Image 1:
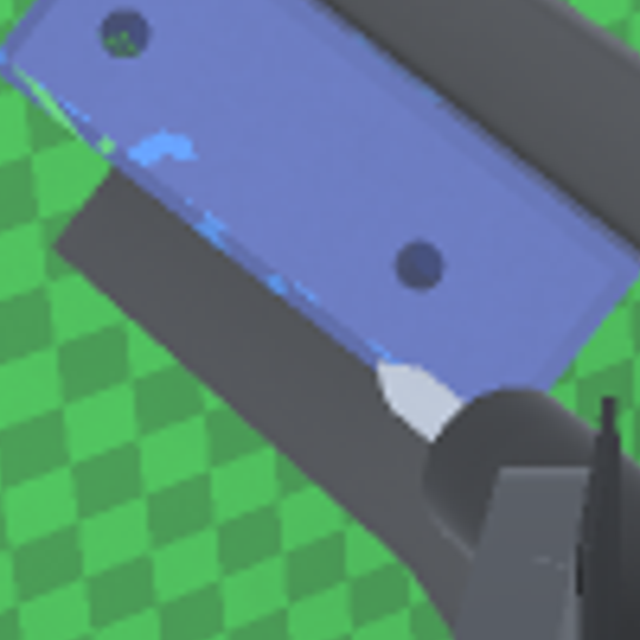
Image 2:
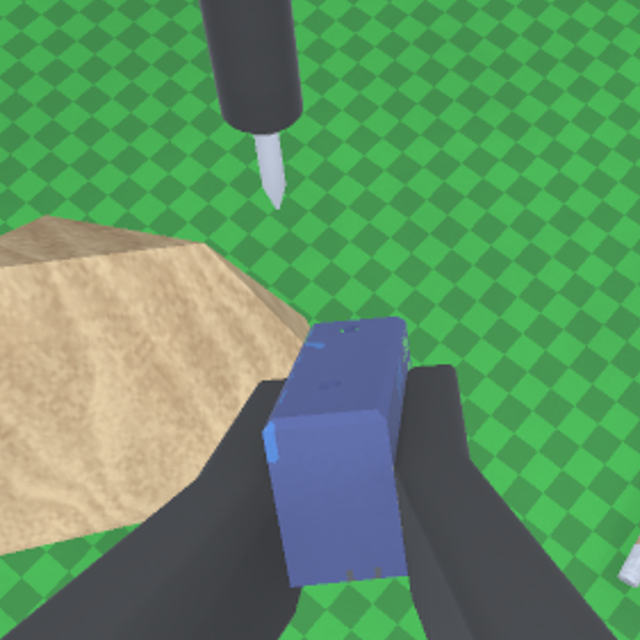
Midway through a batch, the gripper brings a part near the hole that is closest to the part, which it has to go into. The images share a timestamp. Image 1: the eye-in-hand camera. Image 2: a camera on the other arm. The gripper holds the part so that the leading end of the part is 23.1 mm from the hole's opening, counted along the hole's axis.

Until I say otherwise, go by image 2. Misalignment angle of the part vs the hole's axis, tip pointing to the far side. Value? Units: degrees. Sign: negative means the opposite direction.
34.1
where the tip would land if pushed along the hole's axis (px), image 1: (432, 324)
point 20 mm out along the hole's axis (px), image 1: (372, 294)
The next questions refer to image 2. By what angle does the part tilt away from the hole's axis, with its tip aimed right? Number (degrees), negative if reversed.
-0.7
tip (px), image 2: (277, 208)
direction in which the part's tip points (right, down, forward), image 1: [-0.50, -0.30, 0.81]
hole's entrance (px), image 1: (419, 265)
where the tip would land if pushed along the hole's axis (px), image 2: (308, 394)
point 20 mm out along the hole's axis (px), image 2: (304, 228)
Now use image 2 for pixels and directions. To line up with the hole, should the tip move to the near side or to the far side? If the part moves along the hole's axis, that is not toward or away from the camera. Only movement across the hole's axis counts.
far side
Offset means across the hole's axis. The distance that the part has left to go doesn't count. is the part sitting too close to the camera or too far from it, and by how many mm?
too close to the camera, 2.2 mm
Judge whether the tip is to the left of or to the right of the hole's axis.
left
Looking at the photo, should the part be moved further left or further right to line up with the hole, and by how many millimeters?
Further right, 2.7 mm
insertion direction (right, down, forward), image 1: [0.00, -0.07, 1.00]
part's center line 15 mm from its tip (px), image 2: (261, 105)
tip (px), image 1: (379, 365)
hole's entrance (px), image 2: (329, 384)
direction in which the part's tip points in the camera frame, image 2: [-0.10, 0.60, 0.80]
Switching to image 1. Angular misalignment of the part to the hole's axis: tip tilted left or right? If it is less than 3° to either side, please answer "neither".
left
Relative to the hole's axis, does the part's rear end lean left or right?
right
